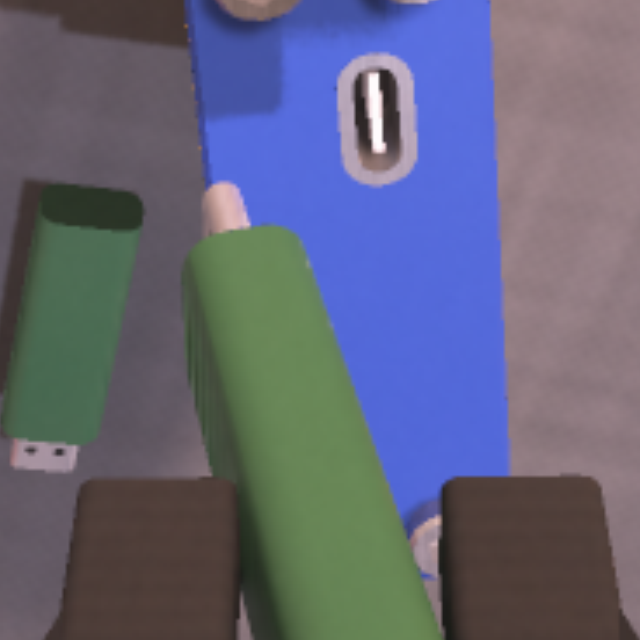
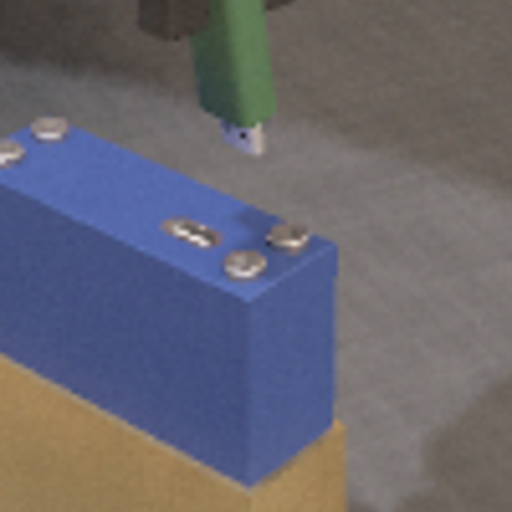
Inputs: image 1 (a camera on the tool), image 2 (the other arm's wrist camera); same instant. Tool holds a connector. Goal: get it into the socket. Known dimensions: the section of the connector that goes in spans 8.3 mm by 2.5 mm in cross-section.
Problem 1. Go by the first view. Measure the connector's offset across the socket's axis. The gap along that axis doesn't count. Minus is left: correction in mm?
11 mm

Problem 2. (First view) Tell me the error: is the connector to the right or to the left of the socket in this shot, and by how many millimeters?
To the left, 11 millimeters

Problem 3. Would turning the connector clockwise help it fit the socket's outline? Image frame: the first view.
No.

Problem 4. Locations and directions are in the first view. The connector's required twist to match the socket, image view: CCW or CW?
CCW

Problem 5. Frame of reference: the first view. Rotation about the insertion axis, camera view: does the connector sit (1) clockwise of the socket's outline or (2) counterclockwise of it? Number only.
1

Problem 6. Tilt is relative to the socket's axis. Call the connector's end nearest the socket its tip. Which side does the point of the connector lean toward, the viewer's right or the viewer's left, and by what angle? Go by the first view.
The viewer's left, 9°

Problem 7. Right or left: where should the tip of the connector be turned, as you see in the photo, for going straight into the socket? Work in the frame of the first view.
right
